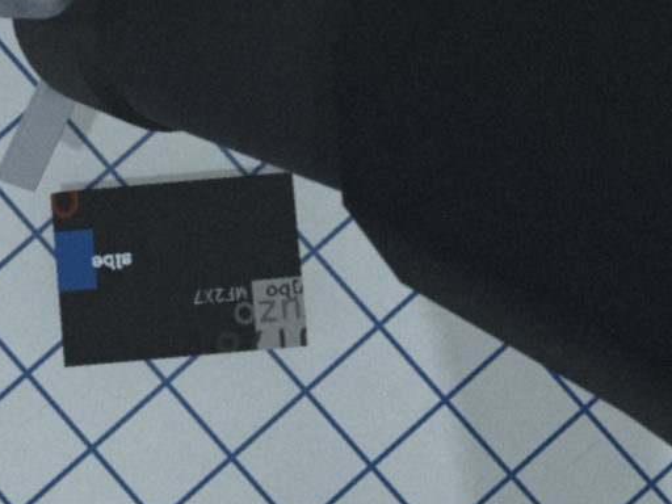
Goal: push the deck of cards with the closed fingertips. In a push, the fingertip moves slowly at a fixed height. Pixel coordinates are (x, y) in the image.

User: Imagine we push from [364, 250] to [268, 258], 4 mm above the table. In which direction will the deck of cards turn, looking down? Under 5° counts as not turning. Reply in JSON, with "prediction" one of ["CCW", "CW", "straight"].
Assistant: {"prediction": "straight"}

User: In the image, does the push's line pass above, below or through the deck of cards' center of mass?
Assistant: Through it
